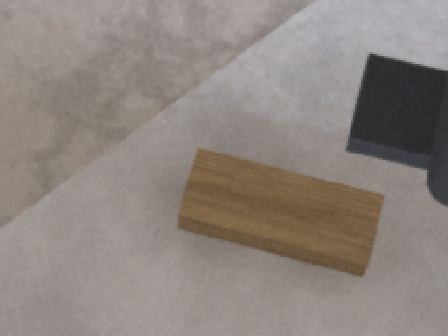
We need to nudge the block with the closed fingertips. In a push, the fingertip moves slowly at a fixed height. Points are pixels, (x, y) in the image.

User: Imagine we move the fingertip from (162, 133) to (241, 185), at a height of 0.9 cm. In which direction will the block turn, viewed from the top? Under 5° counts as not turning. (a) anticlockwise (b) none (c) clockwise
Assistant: b
